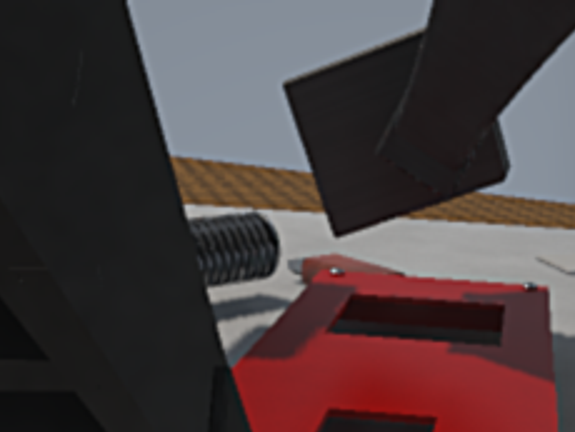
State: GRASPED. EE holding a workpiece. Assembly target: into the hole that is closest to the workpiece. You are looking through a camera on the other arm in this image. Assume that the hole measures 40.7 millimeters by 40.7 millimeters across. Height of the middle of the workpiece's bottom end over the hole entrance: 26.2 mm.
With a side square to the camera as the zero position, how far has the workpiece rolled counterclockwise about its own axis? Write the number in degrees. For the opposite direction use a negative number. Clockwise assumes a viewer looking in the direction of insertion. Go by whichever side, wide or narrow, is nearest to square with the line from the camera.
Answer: -7

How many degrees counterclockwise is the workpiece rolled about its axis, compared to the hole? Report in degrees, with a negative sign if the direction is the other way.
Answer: 0

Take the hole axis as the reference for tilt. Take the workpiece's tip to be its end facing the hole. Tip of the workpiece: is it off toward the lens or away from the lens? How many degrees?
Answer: Toward the lens, 5°

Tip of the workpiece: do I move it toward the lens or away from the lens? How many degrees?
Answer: Away from the lens, 5°

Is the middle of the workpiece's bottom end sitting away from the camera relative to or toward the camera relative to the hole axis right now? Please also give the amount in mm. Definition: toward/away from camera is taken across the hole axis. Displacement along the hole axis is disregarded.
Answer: Can't tell exactly from this view: somewhere between 2.0 mm toward and 9.0 mm away. I'd look again from closer, or from another side.

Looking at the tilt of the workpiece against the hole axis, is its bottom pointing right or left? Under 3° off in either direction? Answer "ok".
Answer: right
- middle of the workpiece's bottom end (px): (428, 202)
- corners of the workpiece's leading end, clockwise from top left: (337, 238), (364, 219), (509, 170), (504, 182)
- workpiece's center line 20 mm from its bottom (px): (401, 112)
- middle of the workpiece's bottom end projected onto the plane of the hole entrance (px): (422, 314)
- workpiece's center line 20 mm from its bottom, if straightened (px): (432, 108)
